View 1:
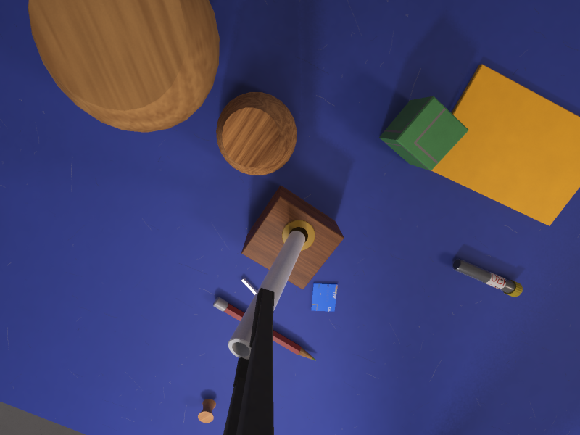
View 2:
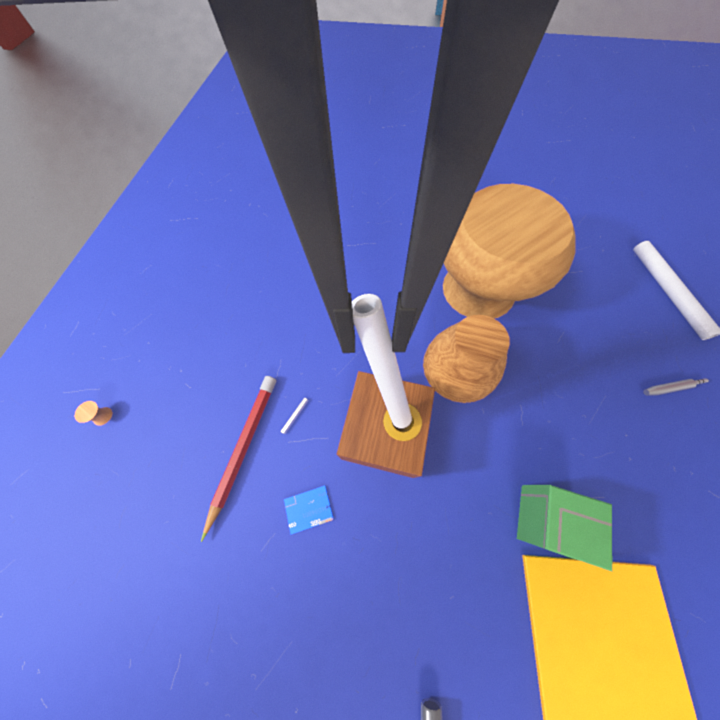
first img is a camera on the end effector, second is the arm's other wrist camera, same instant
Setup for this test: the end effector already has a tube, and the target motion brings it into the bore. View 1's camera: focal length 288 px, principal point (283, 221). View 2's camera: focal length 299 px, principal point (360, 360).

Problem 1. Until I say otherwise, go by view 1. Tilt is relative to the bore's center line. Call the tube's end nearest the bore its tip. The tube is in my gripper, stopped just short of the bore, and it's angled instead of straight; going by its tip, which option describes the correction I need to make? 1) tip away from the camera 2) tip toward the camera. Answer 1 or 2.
1

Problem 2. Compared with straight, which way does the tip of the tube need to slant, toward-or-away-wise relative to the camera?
Away from the camera

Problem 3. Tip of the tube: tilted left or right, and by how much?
Right by 17°

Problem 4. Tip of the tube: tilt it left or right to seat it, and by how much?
Left by 17°

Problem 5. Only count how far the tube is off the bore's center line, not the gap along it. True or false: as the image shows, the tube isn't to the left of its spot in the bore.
False

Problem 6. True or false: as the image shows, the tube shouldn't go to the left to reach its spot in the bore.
True
